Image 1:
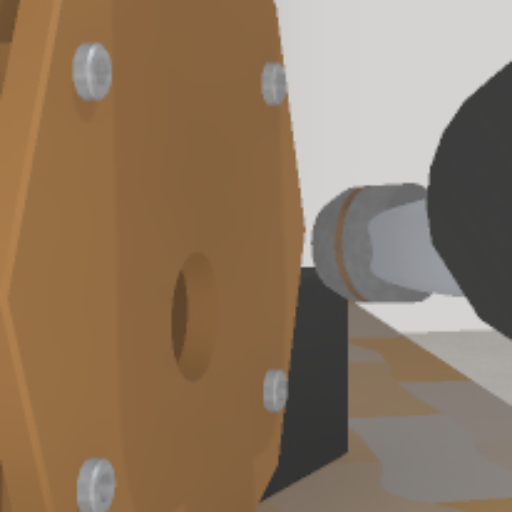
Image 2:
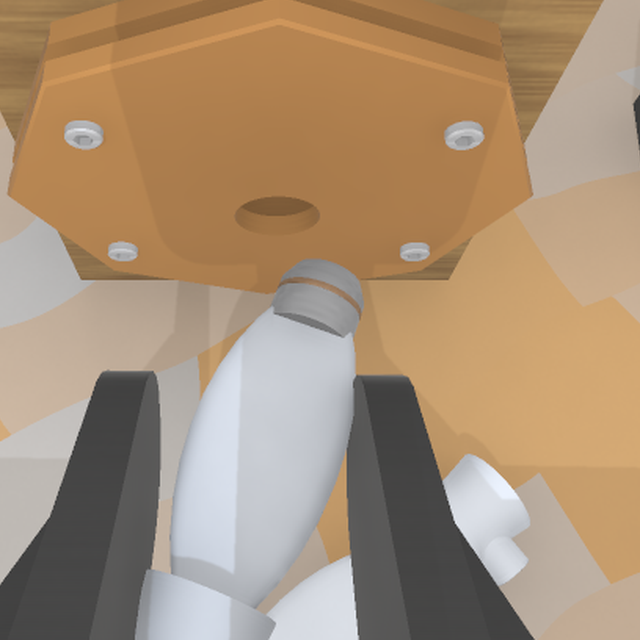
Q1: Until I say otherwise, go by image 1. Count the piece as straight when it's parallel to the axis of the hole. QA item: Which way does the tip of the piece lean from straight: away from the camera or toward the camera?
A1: The tip leans 21° away from the camera.
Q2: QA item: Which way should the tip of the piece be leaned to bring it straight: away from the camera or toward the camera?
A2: The tip should be leaned 21° toward the camera.
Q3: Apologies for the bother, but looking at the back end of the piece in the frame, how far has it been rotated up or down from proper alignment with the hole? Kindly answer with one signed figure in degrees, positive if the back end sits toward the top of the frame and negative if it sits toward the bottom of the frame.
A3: +2°
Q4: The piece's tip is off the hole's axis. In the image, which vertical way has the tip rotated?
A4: Down
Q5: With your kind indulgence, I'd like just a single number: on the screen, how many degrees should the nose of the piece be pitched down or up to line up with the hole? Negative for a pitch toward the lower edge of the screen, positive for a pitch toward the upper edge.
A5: +2°
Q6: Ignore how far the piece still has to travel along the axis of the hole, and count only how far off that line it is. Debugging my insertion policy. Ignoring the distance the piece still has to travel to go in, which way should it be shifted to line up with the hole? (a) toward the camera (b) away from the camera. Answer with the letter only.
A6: a
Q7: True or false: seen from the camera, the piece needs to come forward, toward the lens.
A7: True
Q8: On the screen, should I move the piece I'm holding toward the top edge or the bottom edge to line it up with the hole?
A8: bottom
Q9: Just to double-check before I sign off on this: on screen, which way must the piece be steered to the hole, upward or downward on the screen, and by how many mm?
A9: Downward, 6.7 mm
